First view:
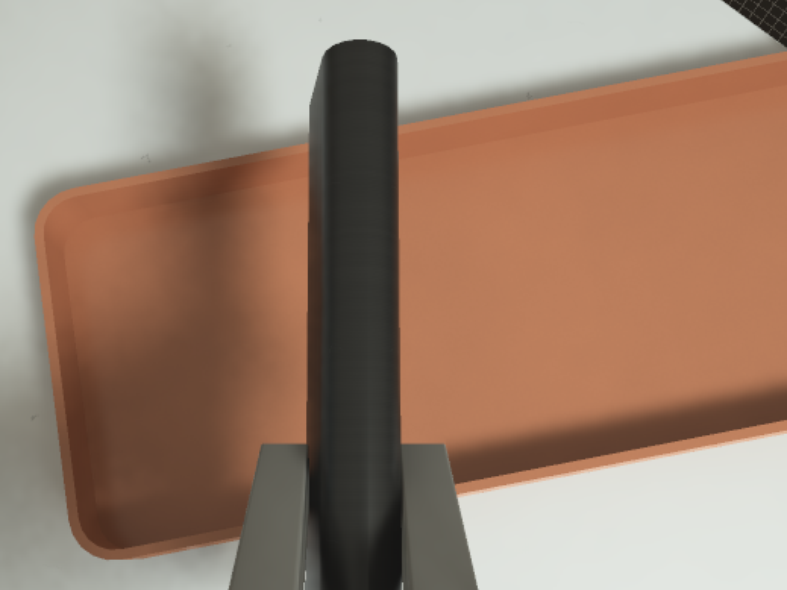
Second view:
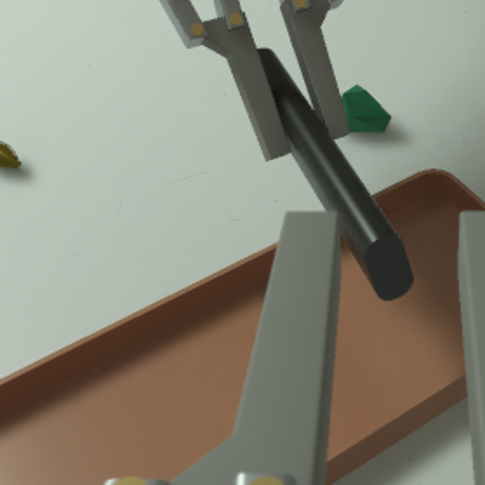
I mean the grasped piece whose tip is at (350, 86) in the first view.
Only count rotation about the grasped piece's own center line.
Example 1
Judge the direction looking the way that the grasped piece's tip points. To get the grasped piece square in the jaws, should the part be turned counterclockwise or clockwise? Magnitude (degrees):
10° counterclockwise
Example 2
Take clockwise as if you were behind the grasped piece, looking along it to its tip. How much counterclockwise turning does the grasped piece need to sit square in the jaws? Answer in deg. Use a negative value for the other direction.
+10
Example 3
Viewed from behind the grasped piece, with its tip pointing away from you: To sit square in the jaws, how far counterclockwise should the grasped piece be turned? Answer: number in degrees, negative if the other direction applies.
+10
